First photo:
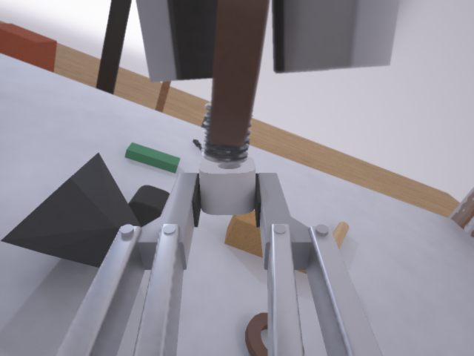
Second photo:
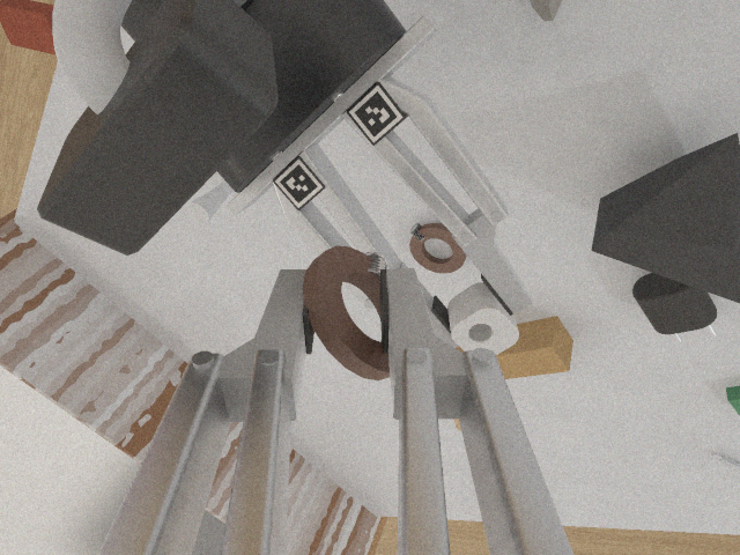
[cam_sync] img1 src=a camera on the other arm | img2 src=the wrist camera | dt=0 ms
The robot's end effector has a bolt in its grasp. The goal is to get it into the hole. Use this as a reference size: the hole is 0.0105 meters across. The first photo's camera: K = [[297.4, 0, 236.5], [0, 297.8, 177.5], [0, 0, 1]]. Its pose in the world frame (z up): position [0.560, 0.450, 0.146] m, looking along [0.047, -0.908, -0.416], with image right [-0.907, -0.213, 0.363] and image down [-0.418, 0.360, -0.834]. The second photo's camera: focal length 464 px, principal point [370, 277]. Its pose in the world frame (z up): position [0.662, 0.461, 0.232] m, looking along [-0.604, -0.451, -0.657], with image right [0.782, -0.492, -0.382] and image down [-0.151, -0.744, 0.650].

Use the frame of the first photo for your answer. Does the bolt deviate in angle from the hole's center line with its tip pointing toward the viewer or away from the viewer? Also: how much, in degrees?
1° toward
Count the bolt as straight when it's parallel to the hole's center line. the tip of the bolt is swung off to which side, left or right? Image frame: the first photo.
left
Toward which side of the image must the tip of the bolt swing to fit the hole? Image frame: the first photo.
Right
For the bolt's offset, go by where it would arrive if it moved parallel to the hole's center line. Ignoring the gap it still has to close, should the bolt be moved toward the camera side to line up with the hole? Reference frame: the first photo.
No
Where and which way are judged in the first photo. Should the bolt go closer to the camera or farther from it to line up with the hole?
Farther
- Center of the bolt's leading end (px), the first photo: [224, 157]
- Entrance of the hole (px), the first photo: [229, 164]
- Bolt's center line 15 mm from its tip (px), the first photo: [231, 83]
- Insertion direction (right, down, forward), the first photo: [0.01, 0.93, 0.37]
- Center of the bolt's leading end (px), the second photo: [373, 262]
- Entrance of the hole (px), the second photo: [480, 333]
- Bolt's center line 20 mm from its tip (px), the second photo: [365, 300]
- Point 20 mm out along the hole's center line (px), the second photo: [487, 365]
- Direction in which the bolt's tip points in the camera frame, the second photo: [0.13, -0.62, 0.78]
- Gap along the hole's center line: 25.5 mm
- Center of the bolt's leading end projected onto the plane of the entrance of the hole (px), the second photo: [376, 228]
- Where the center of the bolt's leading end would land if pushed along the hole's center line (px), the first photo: [226, 257]
